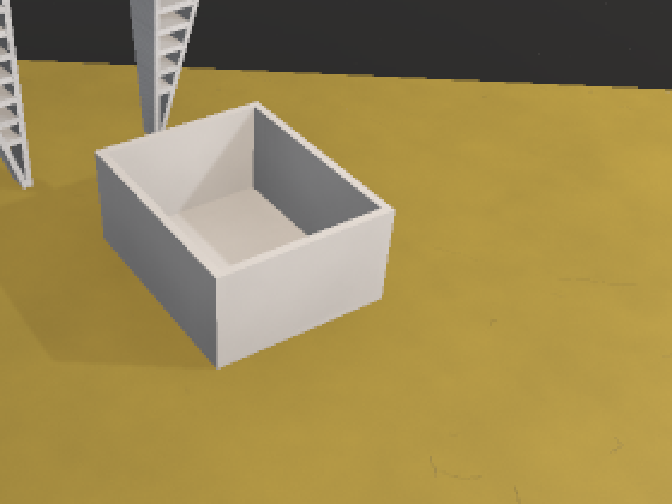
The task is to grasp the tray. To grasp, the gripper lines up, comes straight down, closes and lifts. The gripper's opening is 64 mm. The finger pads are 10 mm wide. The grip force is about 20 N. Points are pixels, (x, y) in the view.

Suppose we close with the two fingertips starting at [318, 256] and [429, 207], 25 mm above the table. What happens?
It's held firmly, and lifts cleanly.
